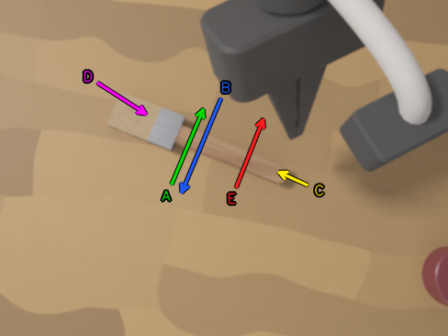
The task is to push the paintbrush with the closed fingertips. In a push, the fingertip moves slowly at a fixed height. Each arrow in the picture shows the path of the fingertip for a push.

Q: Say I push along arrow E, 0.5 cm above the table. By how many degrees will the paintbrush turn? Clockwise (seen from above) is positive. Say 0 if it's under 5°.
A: -32

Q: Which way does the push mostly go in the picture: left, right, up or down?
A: up

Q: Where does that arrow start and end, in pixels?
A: From (236, 186) to (263, 119)
